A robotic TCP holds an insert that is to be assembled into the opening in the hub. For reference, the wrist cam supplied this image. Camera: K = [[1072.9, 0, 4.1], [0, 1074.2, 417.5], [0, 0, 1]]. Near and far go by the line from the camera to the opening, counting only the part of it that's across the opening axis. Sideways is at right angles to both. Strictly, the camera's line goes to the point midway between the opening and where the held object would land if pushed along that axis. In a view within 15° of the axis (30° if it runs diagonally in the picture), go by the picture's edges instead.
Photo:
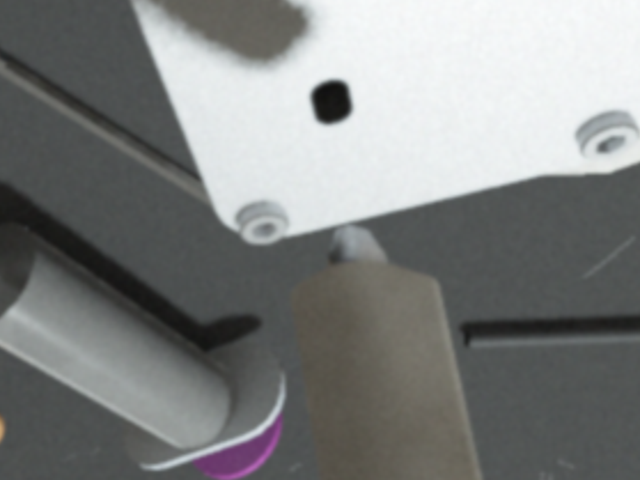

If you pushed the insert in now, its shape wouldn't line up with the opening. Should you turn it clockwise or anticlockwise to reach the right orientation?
Turn it clockwise.
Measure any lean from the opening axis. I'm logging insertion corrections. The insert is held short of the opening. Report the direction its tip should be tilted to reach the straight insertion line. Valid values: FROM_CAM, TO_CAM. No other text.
FROM_CAM
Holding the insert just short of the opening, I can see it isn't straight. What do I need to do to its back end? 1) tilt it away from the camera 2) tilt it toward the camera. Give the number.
2
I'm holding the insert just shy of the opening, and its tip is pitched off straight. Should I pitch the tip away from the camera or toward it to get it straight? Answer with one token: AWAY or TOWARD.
AWAY
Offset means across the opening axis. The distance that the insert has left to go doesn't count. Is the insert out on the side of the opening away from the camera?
No
